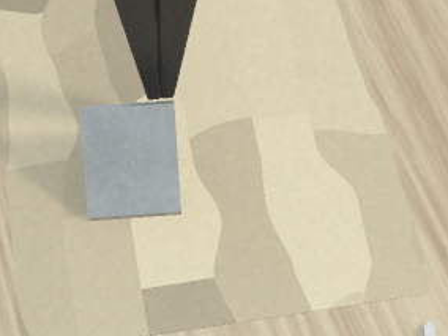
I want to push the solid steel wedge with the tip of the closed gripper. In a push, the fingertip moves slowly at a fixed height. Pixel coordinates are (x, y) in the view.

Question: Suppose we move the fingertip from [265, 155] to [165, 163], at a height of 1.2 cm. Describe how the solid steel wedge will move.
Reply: It slides along with almost no turn.
